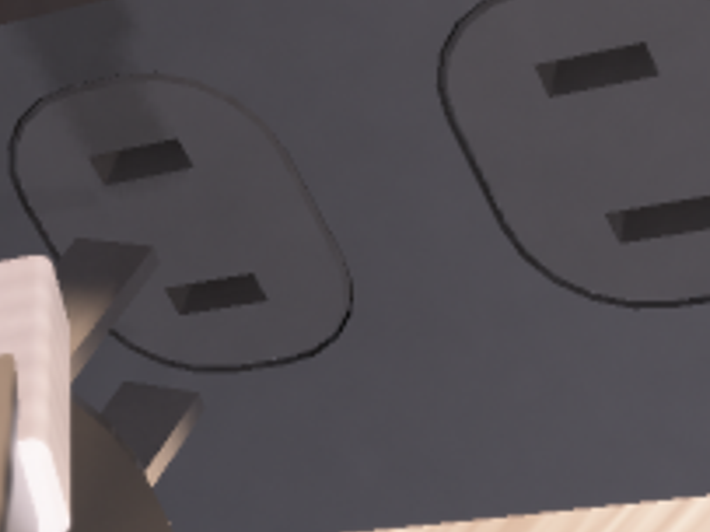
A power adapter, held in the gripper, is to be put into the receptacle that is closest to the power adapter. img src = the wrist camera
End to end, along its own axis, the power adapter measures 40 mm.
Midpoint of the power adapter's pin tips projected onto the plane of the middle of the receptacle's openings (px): (176, 241)
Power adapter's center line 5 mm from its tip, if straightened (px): (123, 370)
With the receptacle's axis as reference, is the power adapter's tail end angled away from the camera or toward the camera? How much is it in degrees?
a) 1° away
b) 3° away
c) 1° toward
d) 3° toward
b
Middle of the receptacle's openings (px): (178, 229)
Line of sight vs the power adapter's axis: 51°
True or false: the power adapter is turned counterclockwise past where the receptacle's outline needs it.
False
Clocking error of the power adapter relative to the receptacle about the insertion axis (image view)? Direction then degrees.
CW 10 deg
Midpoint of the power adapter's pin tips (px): (143, 320)
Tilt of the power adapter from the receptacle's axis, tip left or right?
Right
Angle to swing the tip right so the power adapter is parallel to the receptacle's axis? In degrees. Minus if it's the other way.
-11
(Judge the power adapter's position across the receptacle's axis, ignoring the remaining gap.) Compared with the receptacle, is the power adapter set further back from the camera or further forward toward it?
Further back
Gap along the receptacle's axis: 8 mm
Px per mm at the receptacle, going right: 13.9
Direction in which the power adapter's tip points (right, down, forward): [0.49, -0.49, 0.72]
